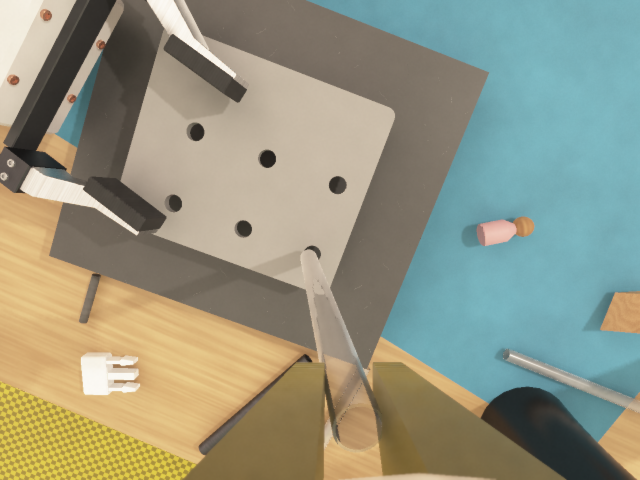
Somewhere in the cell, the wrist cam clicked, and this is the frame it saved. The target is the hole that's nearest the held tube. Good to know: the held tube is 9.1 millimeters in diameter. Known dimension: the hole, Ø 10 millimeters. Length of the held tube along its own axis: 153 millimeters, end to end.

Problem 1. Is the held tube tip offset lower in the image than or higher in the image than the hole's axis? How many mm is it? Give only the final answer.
0.5 mm lower
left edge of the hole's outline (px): x=303, y=254
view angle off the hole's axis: 11°
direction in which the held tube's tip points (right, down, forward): [-0.10, -0.16, 0.98]
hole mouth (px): x=312, y=254

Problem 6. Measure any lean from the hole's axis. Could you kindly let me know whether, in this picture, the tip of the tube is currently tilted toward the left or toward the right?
The tip is tilted toward the left.

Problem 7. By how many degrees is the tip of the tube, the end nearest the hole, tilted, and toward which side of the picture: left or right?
6° to the left

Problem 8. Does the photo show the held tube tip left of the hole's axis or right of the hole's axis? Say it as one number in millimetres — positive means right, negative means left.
-1.6

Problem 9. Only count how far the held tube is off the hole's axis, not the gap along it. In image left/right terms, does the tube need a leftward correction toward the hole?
No
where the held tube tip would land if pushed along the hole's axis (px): x=309, y=255

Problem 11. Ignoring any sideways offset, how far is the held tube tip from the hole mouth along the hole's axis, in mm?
Unclear when looking along the axis: roughly 0 to 13 mm. A side view would help.
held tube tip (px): x=308, y=257
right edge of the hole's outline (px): x=320, y=254
